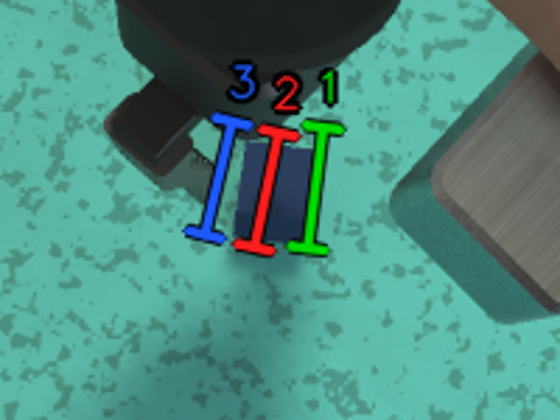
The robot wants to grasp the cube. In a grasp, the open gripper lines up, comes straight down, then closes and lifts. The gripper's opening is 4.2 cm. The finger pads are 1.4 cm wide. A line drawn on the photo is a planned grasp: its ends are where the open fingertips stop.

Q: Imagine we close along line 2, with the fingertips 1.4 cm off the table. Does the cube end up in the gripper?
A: Yes.
